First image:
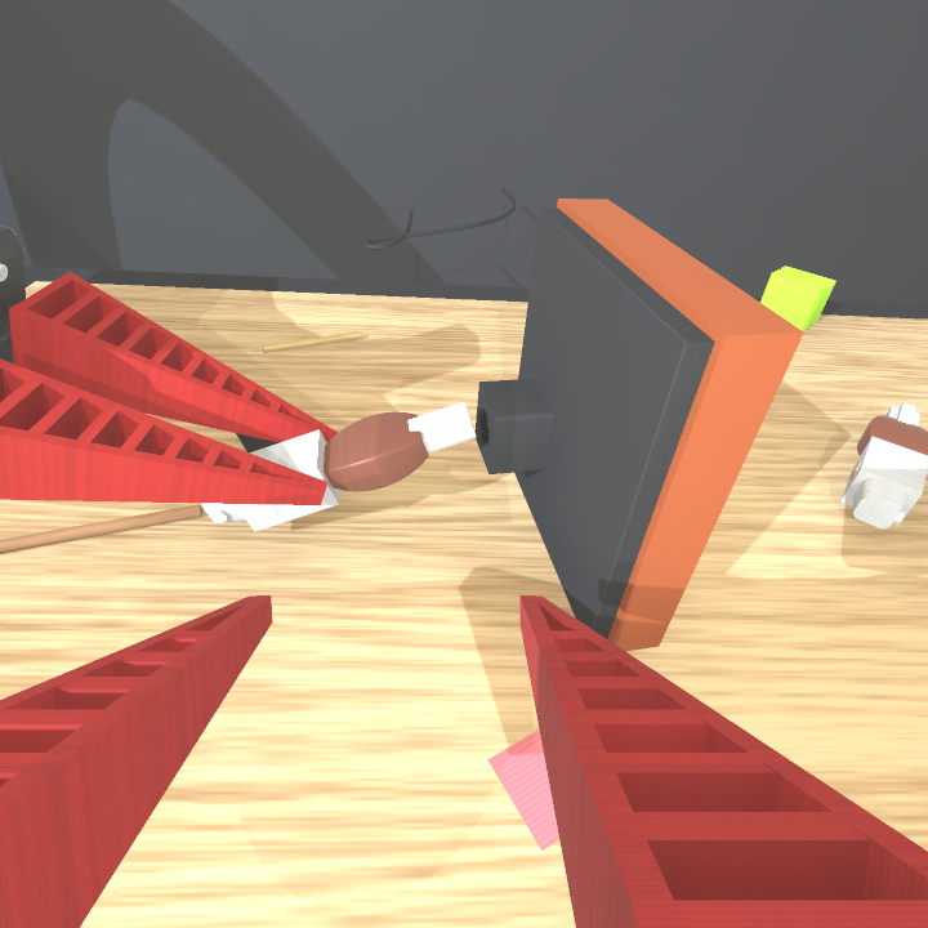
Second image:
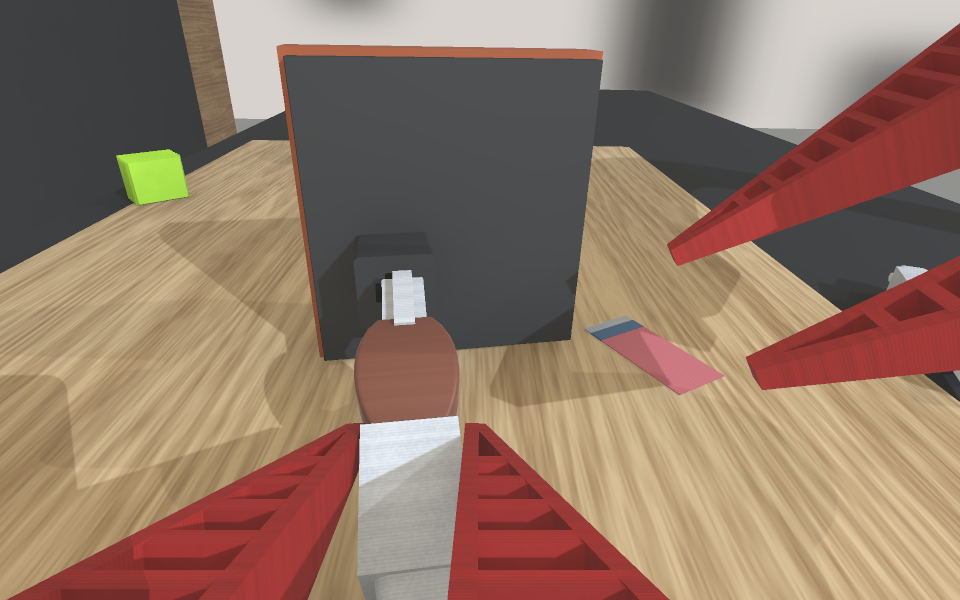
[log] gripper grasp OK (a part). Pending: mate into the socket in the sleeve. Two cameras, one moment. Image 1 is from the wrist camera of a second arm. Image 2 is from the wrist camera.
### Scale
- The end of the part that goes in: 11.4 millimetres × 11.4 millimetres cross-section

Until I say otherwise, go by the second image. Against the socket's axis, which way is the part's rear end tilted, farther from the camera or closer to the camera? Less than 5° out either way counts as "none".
Farther
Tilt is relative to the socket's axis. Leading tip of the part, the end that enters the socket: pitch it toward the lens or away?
Away
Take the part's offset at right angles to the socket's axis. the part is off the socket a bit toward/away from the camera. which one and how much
toward, 4.7 mm
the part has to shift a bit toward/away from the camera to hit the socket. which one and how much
away, 4.7 mm
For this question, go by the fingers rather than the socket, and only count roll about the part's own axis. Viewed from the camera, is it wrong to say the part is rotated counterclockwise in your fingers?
Yes
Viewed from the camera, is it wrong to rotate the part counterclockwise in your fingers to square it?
No
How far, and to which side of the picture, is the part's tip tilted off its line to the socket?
3.2° to the right
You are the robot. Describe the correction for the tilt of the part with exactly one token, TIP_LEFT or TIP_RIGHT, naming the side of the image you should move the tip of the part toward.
TIP_LEFT
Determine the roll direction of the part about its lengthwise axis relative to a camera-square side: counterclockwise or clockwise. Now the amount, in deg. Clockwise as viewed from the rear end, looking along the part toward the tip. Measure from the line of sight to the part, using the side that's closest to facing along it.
Counterclockwise, 0.7°
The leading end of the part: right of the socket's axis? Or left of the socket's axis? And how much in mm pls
Right, 2.0 mm
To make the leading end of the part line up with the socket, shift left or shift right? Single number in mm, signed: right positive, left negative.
-2.0
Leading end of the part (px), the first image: (470, 419)
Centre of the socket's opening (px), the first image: (484, 427)
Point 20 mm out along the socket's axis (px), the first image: (424, 432)
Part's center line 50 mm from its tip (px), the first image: (324, 467)
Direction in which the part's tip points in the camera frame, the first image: [0.95, -0.31, -0.05]
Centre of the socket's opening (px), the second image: (396, 291)
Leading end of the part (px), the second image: (402, 284)
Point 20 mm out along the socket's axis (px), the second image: (400, 325)
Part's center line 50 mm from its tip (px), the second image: (411, 446)
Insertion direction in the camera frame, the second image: [-0.19, -0.46, 0.87]
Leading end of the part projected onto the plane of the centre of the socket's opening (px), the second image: (401, 276)
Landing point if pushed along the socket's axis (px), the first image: (486, 418)
